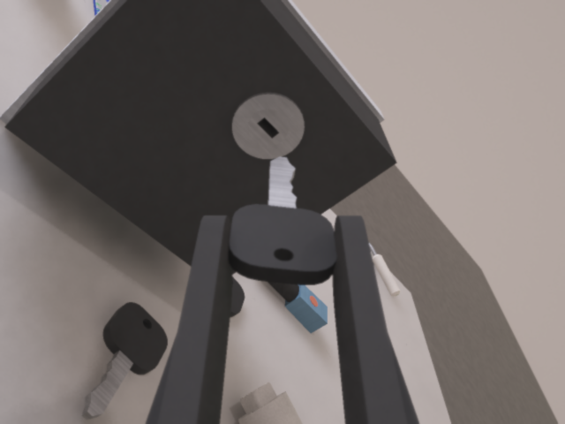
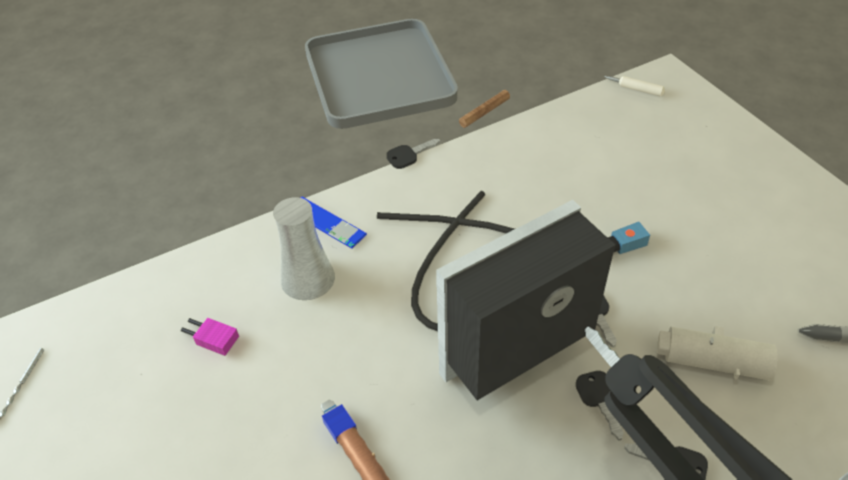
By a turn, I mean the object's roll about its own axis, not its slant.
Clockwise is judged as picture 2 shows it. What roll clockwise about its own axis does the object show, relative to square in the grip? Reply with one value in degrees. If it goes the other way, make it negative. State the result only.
8
